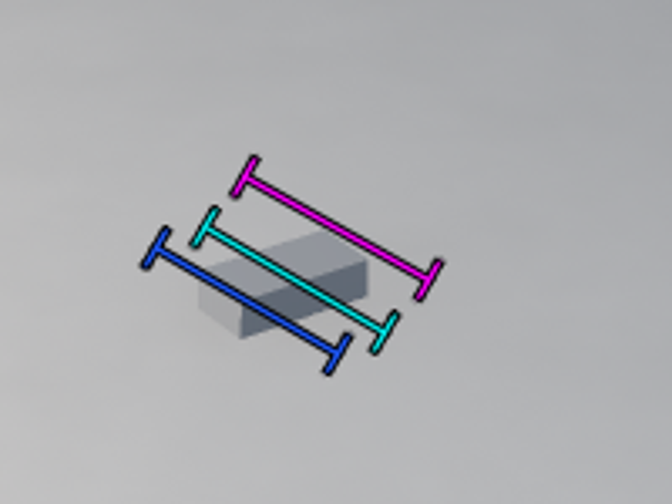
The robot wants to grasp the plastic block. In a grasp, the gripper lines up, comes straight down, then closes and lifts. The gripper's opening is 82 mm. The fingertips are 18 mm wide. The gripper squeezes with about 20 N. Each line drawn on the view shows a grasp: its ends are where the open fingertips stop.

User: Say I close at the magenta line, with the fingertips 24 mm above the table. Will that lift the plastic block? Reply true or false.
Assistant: false
